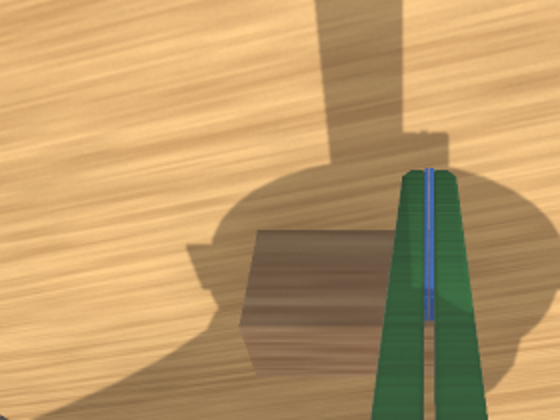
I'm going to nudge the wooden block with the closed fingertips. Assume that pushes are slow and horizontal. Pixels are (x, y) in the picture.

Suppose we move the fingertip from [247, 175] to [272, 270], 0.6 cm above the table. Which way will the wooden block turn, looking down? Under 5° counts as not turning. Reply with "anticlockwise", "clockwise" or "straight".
anticlockwise
